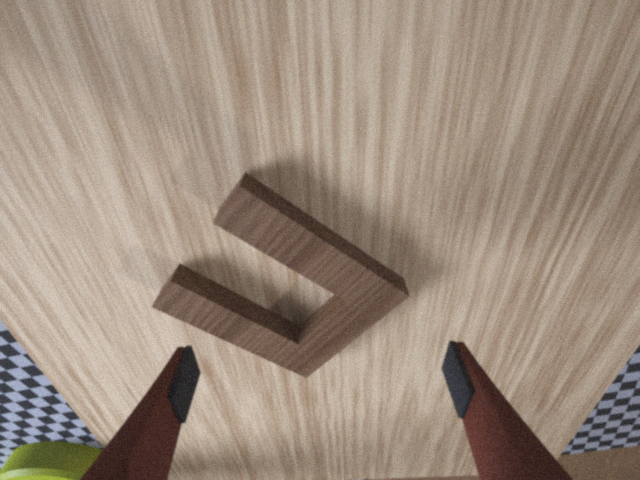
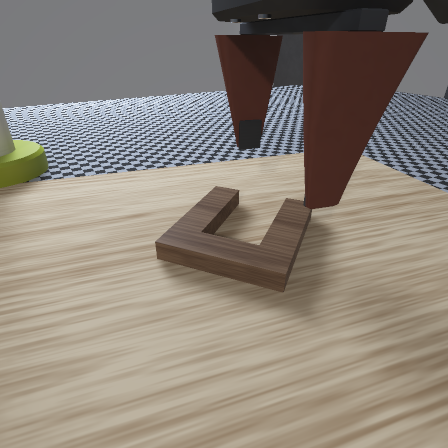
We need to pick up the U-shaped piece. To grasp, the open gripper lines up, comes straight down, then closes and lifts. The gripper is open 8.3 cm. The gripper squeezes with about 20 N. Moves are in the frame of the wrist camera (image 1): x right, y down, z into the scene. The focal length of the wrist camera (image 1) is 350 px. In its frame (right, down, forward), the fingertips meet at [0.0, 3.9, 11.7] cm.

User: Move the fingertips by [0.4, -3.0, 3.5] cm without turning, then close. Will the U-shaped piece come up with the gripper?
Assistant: Yes
